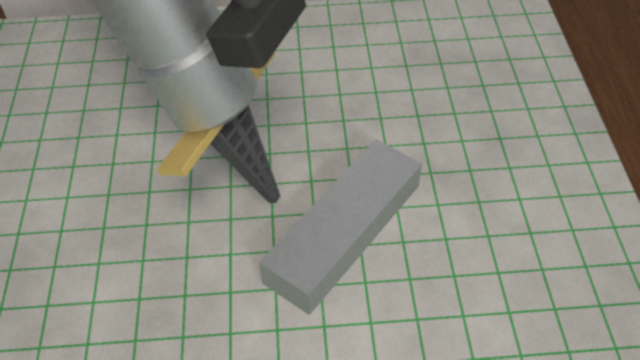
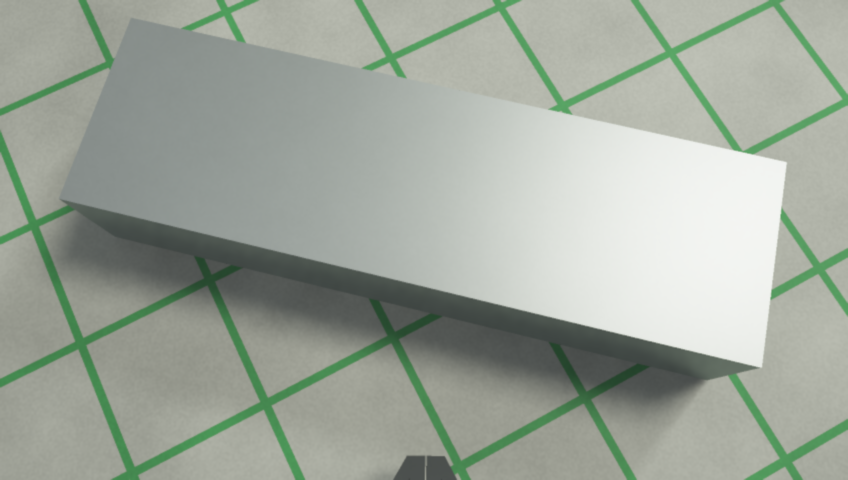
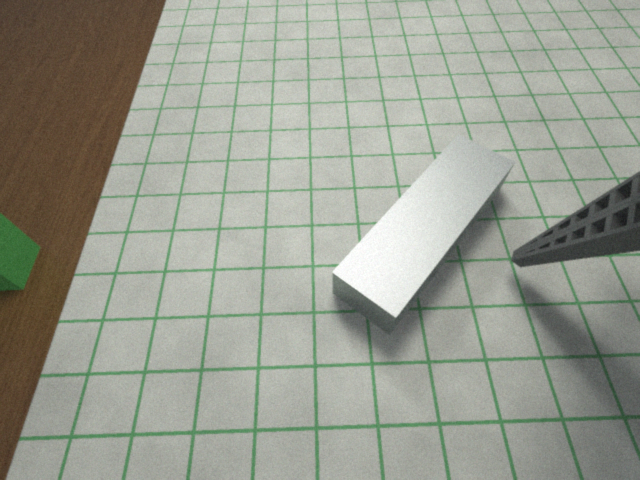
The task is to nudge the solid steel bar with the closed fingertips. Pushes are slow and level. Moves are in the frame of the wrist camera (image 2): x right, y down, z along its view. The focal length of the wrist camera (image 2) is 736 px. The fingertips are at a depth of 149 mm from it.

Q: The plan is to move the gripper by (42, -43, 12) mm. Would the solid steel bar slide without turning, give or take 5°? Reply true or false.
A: false

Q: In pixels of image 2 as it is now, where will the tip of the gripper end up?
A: (616, 260)
